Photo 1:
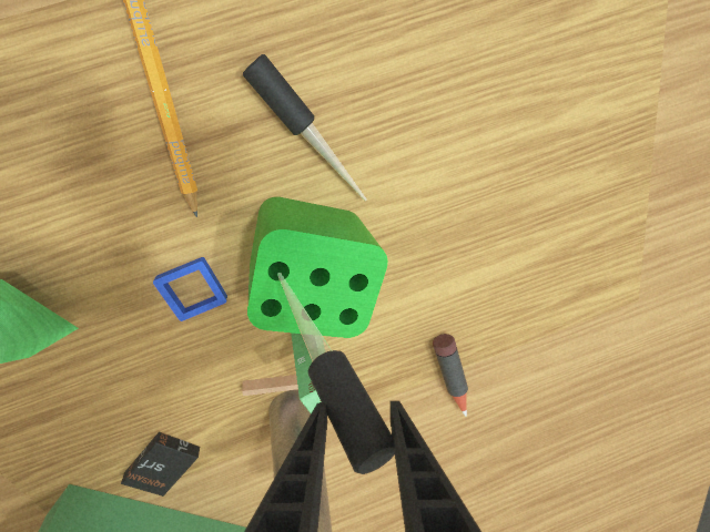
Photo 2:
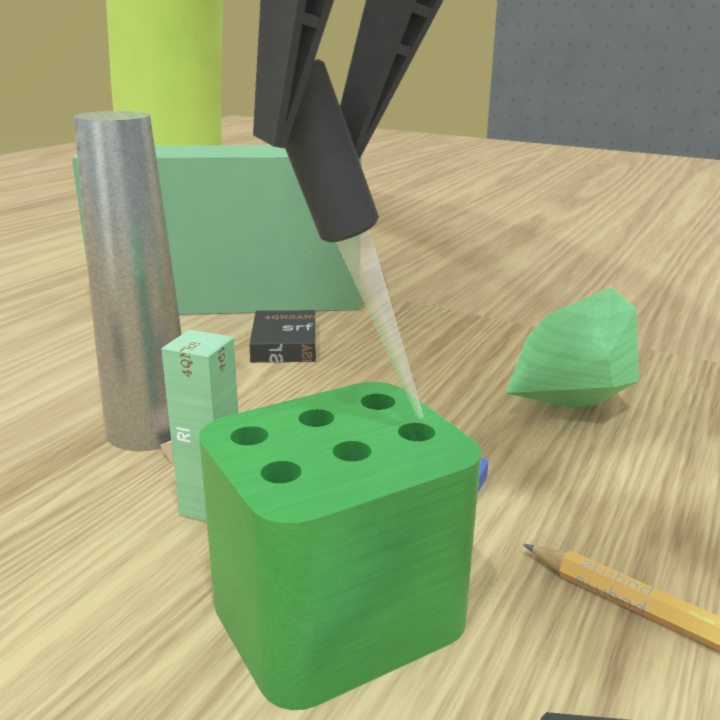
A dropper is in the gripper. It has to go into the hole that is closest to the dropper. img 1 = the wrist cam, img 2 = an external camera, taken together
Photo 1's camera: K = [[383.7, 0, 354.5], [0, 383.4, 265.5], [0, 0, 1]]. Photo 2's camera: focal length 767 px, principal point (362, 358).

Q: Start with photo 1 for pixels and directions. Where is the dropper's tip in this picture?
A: (279, 274)

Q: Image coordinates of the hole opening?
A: (278, 271)

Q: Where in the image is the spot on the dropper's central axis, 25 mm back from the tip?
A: (298, 310)

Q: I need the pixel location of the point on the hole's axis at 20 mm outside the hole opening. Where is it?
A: (280, 291)

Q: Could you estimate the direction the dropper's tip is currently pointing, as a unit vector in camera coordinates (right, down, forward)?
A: [-0.45, -0.59, 0.67]

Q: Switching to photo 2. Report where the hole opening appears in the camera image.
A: (416, 431)

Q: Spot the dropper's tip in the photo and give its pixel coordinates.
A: (420, 416)

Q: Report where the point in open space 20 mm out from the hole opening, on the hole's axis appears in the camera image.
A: (419, 363)

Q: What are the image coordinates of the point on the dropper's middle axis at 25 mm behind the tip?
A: (389, 334)

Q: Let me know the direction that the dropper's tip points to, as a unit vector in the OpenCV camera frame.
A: [0.34, 0.85, 0.40]

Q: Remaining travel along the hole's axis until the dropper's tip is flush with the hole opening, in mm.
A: 5.0 mm

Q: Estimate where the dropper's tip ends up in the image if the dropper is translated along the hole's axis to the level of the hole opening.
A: (419, 433)

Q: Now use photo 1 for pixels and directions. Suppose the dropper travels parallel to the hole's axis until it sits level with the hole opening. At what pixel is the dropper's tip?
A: (278, 269)

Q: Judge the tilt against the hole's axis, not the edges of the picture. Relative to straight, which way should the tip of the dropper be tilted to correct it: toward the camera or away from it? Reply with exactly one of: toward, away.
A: away

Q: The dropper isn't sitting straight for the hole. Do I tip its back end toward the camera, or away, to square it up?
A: Toward

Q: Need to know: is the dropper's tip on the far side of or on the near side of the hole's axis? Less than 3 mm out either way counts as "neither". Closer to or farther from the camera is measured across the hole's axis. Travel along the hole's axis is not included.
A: neither

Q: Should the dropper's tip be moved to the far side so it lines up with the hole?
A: Yes

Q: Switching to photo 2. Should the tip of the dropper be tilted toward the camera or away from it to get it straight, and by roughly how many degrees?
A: Toward the camera, 2.3°

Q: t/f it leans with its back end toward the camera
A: true
